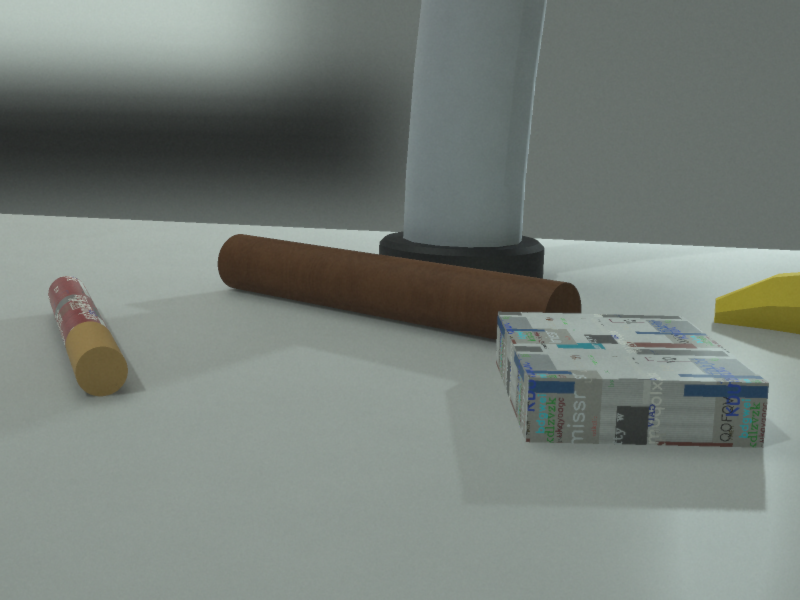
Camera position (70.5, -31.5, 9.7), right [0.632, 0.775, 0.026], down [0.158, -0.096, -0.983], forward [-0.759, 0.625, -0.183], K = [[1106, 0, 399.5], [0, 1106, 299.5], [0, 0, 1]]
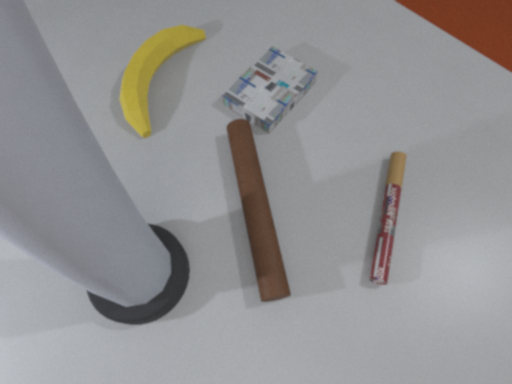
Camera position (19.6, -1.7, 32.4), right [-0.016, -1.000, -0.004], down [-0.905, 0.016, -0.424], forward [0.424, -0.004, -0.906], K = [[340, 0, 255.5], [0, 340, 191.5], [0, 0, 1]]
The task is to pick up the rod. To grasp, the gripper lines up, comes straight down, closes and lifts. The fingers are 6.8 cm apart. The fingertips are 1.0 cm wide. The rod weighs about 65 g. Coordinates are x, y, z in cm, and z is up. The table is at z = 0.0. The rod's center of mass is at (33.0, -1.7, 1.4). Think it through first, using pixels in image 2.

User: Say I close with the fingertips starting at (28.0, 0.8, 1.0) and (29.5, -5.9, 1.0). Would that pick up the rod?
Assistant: Open fingertips: (229, 252) and (299, 236)
Their height above the table: 1.0 cm
Way in: clear.
The fingers overlap it by 1.7 cm from their tips.
Width at the pads: 2.6 cm
Once gripped, the pads press on it head-on.
Weight: about 65 g
Center of mass: (255, 202), 4.3 cm horizontally from the middle of where it's gripped
The pads can hold that.
Answer: Yes.
